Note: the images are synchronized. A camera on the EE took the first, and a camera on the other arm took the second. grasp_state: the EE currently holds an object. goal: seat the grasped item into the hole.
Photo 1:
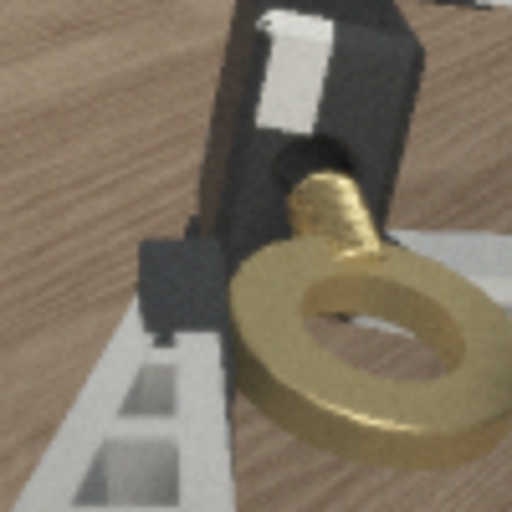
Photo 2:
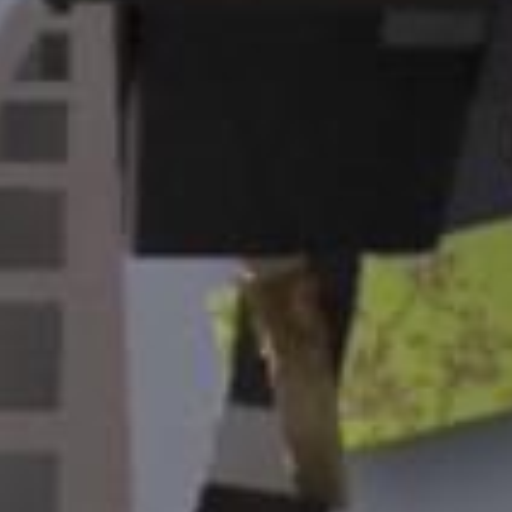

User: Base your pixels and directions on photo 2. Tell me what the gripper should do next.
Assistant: Swing the object's back end 17° to the left and 8° further from the camera, pivoting on its tip. Then guide it straight in.
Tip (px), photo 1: (323, 202)
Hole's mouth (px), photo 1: (316, 177)
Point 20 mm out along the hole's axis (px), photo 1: (332, 236)
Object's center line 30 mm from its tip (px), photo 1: (391, 387)
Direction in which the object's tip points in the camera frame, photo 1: [-0.12, -0.58, 0.81]
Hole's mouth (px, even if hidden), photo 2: (277, 200)
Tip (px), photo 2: (269, 253)
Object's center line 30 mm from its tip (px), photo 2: (316, 428)
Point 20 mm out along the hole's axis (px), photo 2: (263, 309)
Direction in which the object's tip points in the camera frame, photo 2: [-0.26, -0.83, -0.50]
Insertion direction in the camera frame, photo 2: [0.00, -0.74, -0.68]
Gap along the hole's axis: 9 mm
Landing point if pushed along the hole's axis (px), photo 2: (276, 200)
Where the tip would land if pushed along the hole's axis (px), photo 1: (316, 176)
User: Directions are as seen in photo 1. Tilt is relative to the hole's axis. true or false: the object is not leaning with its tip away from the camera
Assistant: true
